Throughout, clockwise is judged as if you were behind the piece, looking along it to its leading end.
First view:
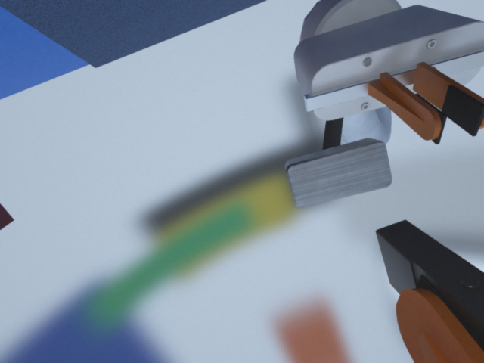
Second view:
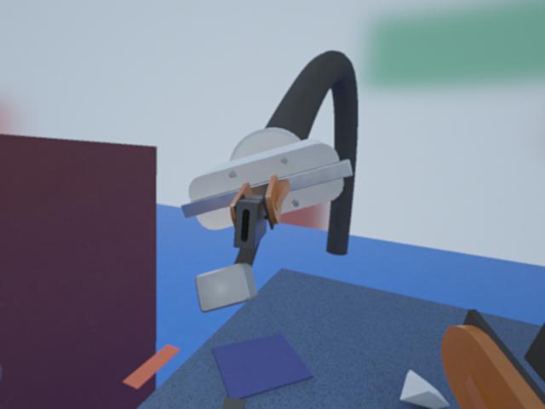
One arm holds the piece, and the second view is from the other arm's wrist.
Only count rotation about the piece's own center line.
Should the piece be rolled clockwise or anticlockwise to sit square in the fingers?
clockwise
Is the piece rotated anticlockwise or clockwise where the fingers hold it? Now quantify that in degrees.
19 deg anticlockwise
